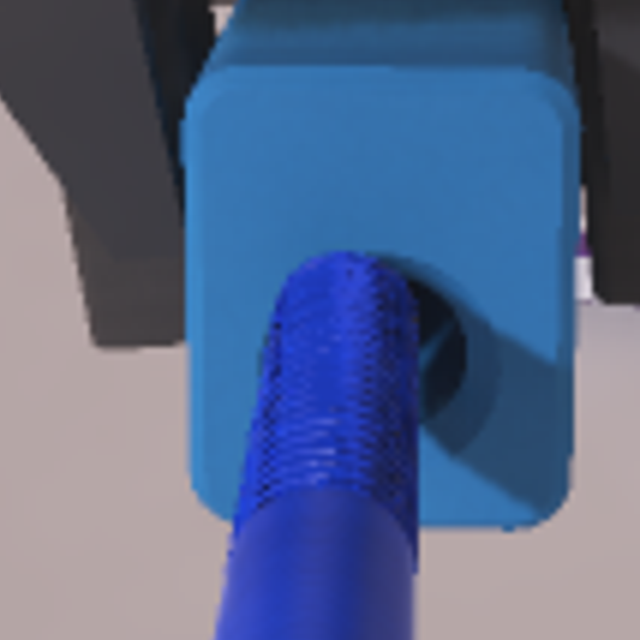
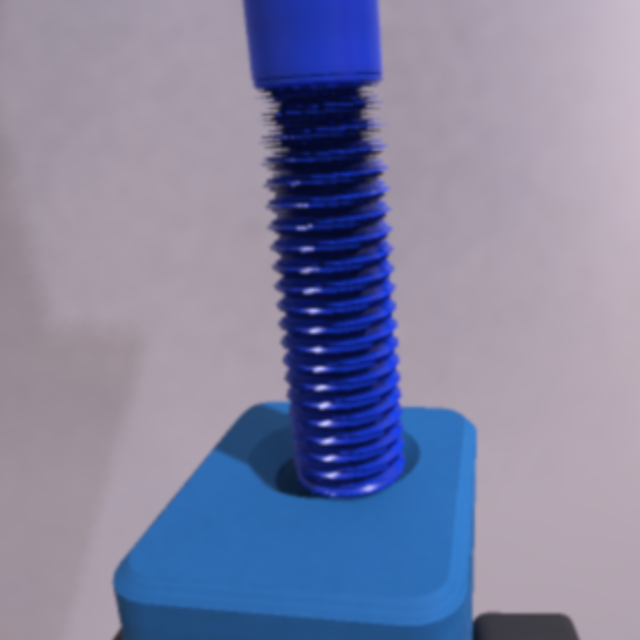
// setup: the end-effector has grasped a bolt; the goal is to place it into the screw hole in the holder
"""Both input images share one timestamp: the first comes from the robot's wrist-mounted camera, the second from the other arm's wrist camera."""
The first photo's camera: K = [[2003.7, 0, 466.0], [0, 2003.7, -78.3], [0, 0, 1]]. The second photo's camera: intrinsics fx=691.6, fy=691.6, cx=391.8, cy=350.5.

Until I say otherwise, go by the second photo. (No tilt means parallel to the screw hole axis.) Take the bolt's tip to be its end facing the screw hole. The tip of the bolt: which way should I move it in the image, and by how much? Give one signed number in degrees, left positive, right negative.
2°
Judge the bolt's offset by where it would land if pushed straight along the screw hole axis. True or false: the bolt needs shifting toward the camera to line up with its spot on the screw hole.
False
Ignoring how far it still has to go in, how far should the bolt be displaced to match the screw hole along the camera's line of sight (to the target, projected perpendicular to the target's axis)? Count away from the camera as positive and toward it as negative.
+3.4 mm
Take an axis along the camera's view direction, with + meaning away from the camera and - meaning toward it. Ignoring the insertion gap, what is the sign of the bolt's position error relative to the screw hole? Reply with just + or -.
-
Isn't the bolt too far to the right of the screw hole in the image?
Yes
